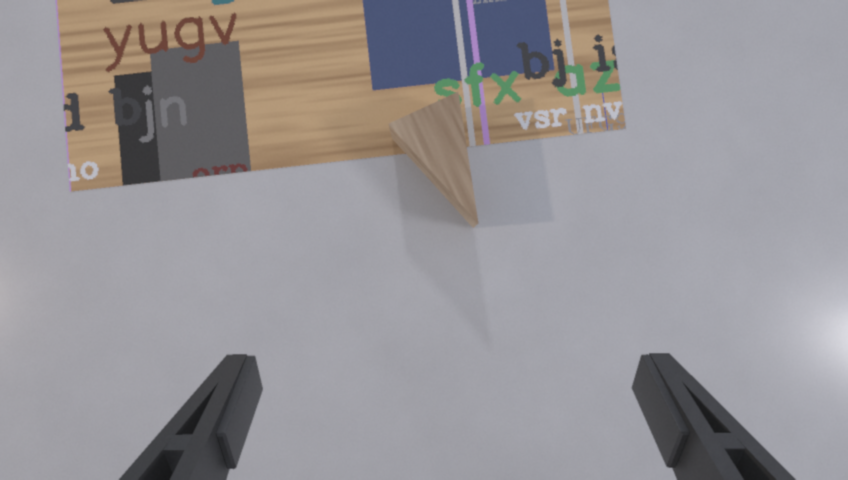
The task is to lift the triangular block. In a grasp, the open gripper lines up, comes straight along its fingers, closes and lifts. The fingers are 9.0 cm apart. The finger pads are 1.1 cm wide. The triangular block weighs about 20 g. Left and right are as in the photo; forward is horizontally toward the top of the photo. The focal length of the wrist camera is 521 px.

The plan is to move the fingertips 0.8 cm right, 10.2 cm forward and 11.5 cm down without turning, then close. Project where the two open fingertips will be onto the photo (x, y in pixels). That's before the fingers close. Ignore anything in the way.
(357, 104) and (548, 104)

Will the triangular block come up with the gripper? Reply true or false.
false

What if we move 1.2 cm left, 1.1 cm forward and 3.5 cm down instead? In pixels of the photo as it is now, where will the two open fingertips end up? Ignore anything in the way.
(255, 314) and (548, 313)

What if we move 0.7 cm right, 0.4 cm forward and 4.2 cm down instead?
(324, 334) and (605, 333)
